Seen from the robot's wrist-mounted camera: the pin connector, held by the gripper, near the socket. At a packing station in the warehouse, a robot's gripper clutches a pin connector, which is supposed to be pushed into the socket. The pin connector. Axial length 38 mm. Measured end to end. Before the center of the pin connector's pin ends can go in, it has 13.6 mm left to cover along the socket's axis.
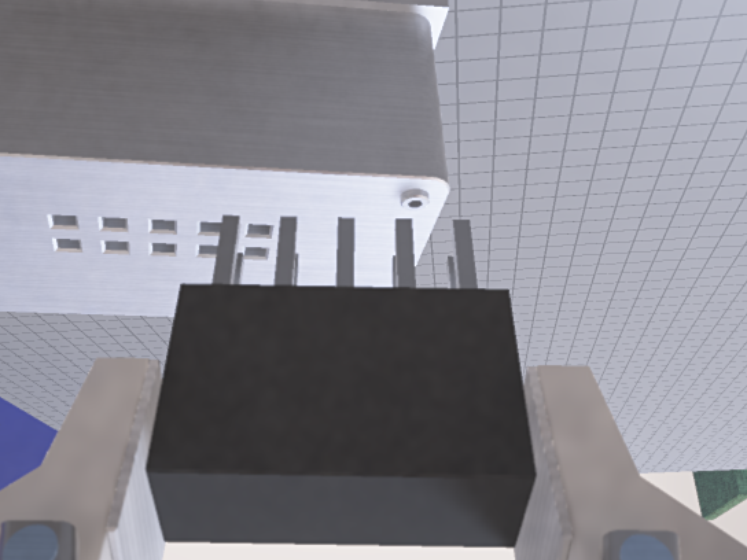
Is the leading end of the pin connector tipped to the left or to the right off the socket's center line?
right
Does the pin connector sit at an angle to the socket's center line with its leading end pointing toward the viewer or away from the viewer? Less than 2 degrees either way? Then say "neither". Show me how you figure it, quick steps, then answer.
If it were straight, the pin connector would be seen about 62° from end-on
It's seen about 50° from end-on
Its back end leans 62 - 50 = 12° toward the viewer, so its leading end points away from the viewer
Final answer: away
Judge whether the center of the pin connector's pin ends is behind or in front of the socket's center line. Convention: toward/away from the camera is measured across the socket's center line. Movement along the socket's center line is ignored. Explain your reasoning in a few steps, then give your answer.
Leading end at (345, 241), socket at (162, 238)
Gap along the axis ≈ 13.6 mm
Pushed straight in, it lands at (343, 161)
Its miss has a component of 81.3 px toward the viewer
Scale that way ≈ 3.2 px/mm
Offset = 81.3 / 3.2 = 25.4 mm
Final answer: in front
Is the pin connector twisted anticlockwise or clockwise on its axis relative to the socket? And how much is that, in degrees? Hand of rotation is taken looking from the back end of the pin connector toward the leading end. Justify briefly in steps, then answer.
Across its leading end, its midline runs from (225, 239) to (466, 243)
Matched to the socket, that would run from (225, 228) to (463, 254)
So it's rolled about 8° anticlockwise
Final answer: anticlockwise, 8 degrees
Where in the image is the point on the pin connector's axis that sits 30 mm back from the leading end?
(341, 440)
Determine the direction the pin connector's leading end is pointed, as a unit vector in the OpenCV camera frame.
[0.01, -0.64, 0.77]
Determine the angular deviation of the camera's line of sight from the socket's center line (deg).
62 degrees
